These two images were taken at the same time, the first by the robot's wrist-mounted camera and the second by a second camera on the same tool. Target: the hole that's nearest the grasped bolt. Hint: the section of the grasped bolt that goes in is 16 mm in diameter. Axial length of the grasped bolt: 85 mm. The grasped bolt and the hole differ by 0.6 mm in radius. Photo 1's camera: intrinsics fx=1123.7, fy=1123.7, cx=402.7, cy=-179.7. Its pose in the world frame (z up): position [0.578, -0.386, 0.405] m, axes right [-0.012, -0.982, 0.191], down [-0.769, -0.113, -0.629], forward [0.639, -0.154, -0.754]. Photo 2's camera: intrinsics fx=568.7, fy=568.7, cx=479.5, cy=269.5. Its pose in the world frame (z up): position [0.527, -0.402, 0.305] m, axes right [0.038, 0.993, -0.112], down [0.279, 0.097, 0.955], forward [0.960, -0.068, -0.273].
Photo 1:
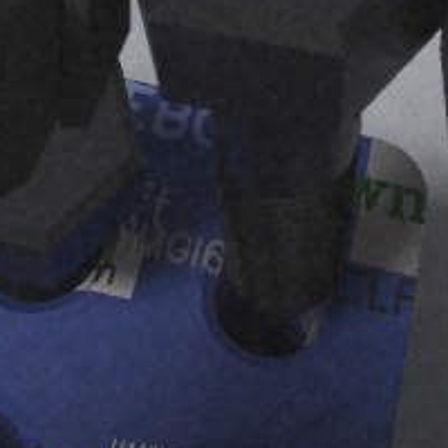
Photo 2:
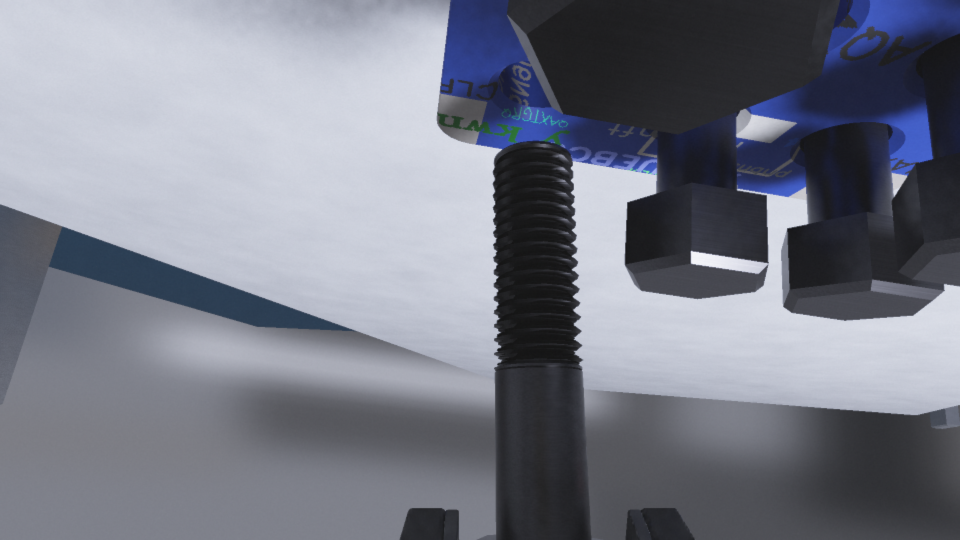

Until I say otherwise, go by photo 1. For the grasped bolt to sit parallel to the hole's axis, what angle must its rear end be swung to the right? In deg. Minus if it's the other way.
6
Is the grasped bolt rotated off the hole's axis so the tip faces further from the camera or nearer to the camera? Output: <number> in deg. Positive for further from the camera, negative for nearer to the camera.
2
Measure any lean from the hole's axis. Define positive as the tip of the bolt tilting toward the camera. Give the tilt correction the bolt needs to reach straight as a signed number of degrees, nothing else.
2
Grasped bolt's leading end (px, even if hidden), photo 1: (287, 257)
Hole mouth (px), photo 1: (275, 290)
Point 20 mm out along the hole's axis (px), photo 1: (291, 242)
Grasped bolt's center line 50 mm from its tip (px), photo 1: (287, 89)
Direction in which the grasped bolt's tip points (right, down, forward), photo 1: [-0.08, 0.63, 0.77]
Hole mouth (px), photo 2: (538, 93)
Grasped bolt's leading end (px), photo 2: (532, 158)
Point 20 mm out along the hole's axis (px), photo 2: (530, 181)
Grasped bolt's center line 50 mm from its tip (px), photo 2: (539, 420)
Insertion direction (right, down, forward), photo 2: [0.11, -0.96, 0.27]
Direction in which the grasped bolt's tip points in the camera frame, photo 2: [0.00, -0.96, 0.28]
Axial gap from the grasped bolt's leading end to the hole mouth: 15.3 mm
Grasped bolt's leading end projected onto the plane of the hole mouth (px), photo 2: (538, 91)
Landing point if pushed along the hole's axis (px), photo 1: (275, 293)
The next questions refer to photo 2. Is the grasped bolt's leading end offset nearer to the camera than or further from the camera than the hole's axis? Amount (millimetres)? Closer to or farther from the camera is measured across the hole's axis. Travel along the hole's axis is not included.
Nearer, 0.5 mm
